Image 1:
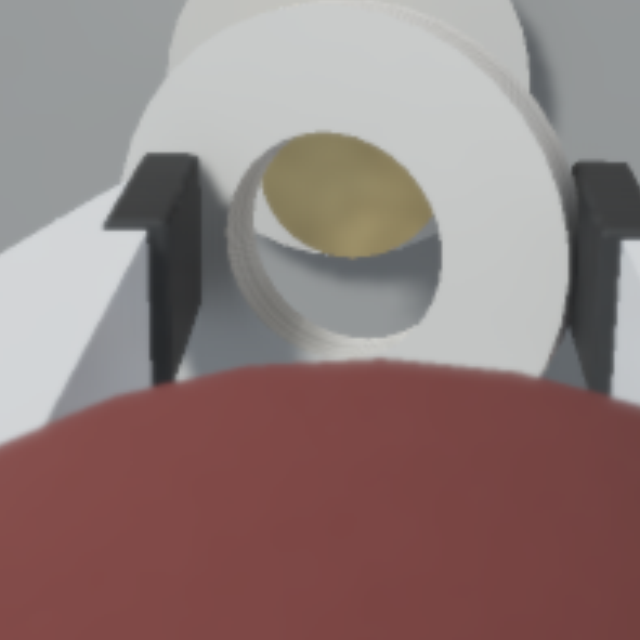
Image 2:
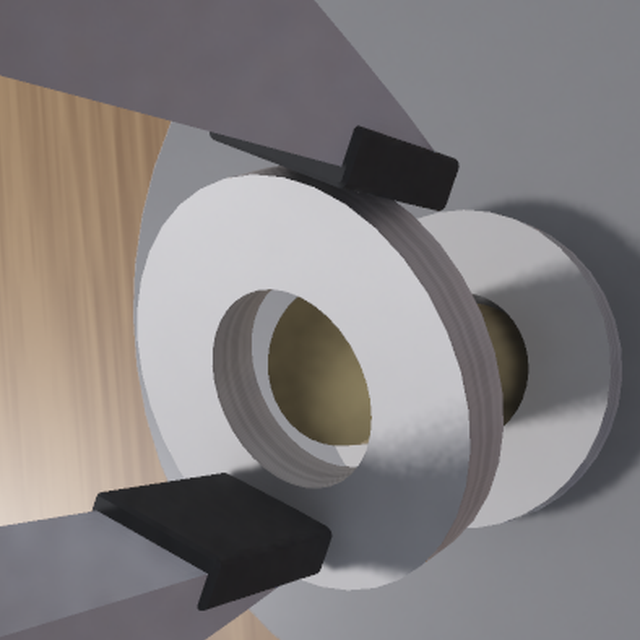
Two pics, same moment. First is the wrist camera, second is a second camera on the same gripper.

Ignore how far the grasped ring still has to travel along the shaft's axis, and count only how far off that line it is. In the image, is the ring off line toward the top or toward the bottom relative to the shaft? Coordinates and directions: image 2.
Toward the bottom
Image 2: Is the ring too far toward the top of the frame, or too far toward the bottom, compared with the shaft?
Too far toward the bottom
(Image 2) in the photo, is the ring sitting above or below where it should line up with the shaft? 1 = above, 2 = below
2
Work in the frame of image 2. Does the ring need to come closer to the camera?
No.
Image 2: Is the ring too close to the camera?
Yes.
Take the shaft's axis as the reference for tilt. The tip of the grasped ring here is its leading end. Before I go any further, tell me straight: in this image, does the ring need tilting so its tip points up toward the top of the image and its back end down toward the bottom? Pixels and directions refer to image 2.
No
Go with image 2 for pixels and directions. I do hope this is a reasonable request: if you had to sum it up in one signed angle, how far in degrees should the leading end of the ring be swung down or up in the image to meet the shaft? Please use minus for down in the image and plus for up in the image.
-19°
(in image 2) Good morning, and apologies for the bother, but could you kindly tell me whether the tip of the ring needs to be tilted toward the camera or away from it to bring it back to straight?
Away
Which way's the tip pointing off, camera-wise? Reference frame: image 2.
Toward the camera.
